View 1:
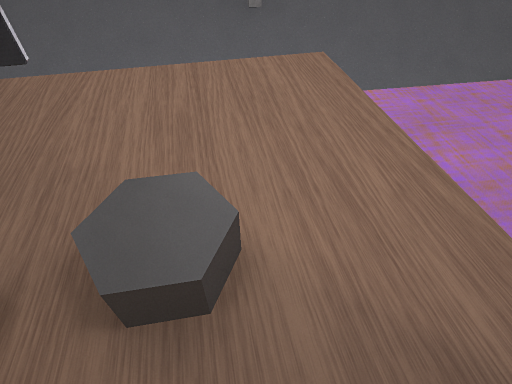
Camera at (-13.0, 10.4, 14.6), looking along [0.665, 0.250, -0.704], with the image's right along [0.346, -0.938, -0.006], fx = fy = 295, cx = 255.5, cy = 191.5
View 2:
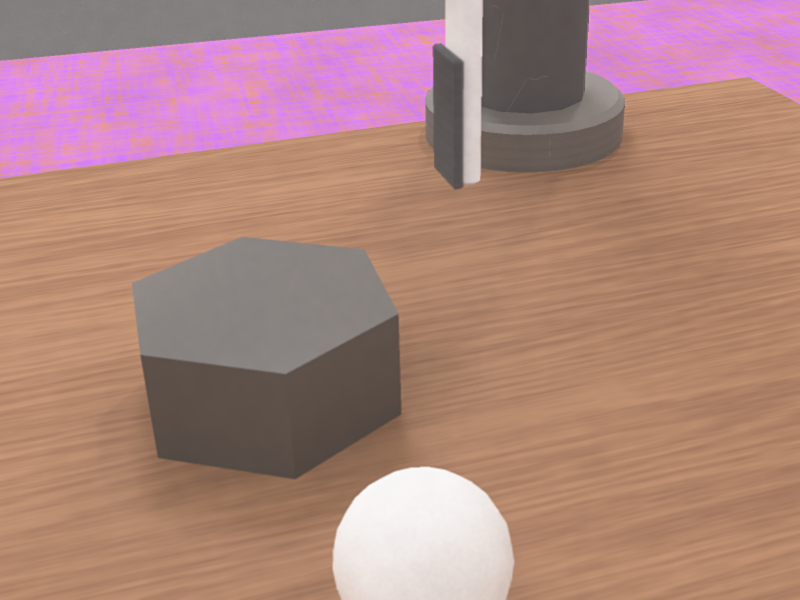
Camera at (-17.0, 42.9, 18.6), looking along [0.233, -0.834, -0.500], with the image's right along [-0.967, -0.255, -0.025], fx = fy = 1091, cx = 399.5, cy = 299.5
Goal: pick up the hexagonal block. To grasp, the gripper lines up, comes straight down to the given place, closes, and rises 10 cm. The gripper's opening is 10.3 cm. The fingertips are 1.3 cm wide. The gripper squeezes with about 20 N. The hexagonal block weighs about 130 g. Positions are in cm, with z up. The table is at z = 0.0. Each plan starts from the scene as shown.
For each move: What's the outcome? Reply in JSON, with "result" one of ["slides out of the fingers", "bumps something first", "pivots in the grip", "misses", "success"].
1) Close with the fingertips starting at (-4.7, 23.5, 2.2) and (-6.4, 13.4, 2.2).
{"result": "success"}
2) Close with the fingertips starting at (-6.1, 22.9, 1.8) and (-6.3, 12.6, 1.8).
{"result": "success"}
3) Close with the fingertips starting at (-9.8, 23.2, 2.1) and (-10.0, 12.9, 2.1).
{"result": "slides out of the fingers"}
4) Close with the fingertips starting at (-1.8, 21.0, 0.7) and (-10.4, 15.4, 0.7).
{"result": "success"}
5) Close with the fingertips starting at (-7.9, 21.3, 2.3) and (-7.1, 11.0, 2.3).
{"result": "bumps something first"}
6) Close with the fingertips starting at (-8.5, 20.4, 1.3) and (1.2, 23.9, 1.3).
{"result": "bumps something first"}
